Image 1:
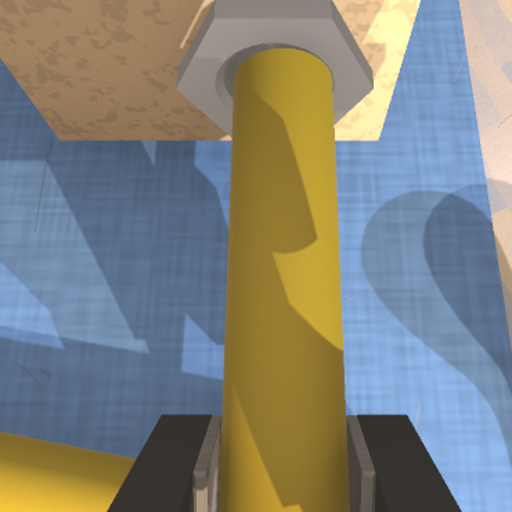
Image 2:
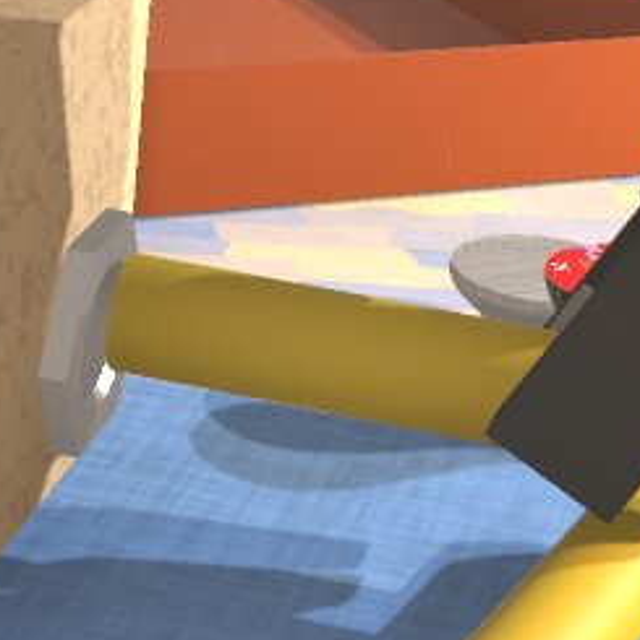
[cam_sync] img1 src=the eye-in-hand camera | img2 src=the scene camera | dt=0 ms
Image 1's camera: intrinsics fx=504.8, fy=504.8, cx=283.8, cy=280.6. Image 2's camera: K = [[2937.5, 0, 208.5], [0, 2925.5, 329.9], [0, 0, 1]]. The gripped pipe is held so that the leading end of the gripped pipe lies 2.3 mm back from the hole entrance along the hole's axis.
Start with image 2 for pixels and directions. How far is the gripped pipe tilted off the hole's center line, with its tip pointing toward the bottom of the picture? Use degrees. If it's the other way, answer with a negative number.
0
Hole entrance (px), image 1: [274, 88]
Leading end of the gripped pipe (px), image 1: [283, 85]
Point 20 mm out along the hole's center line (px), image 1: [274, 175]
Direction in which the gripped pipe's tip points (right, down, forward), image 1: [0.00, -0.95, 0.32]
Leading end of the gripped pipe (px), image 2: [124, 311]
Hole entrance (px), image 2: [105, 334]
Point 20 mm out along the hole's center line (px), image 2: [227, 358]
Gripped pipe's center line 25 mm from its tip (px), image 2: [277, 341]
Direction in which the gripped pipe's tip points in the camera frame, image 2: [-0.96, -0.18, 0.22]
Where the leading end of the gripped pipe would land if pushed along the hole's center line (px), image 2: [110, 309]
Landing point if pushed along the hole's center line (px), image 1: [283, 75]
